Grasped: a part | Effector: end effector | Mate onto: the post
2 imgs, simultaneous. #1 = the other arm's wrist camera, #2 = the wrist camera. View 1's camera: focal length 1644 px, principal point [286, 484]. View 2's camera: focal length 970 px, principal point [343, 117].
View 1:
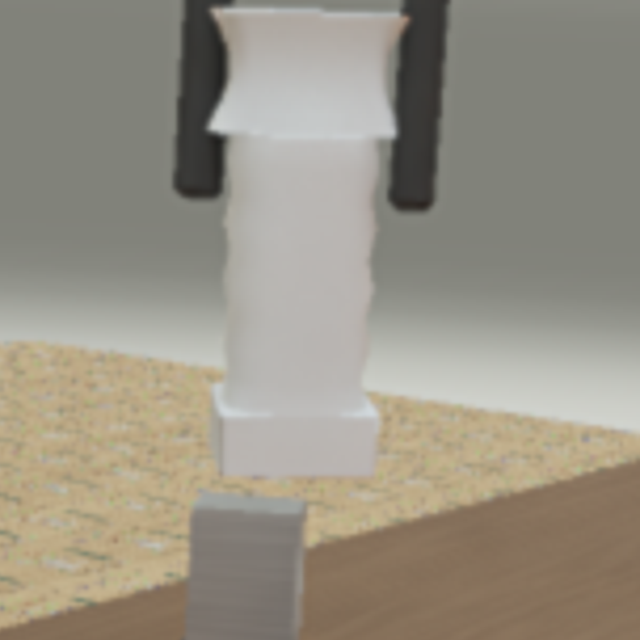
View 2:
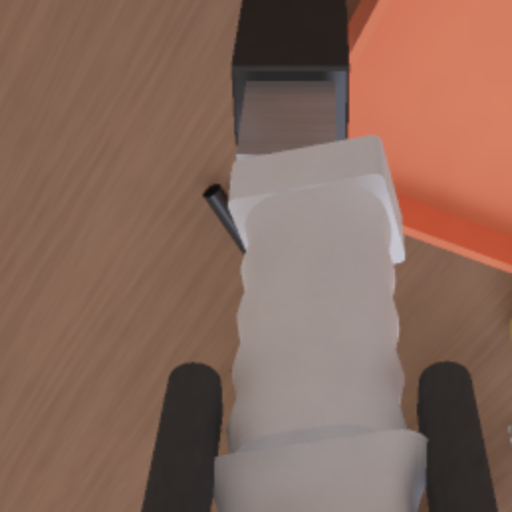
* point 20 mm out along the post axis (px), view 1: [257, 359]
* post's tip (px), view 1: [250, 502]
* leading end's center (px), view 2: [319, 191]
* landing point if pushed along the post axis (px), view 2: [319, 167]
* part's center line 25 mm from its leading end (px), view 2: [318, 325]
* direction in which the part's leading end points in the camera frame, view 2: [-0.02, -0.62, 0.79]

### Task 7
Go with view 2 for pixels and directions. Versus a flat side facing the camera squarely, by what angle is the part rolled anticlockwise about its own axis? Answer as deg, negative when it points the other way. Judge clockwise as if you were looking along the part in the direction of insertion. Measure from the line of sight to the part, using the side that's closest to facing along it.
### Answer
14

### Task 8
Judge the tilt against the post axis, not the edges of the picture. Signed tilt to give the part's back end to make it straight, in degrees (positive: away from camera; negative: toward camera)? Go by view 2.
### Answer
-6°
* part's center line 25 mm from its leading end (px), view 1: [297, 281]

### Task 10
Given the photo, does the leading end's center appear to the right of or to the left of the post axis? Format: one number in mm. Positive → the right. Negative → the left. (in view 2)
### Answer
4.8

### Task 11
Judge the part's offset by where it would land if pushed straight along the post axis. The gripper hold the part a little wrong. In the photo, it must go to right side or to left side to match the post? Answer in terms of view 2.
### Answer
Left side
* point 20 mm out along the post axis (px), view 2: [282, 269]
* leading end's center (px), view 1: [289, 458]

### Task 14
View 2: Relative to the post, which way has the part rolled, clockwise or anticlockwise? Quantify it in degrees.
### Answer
14 degrees anticlockwise

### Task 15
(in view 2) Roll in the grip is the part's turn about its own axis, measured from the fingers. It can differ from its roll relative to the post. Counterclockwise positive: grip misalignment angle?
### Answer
+14°

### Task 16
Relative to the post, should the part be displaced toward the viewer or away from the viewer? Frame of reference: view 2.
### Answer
Away from the viewer

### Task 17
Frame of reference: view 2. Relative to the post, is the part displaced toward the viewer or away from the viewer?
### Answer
Toward the viewer
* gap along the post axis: 6.0 mm
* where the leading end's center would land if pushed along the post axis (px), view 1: [287, 501]
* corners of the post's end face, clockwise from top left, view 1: [203, 491], [307, 499], [299, 514], [190, 506]
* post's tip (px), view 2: [287, 183]
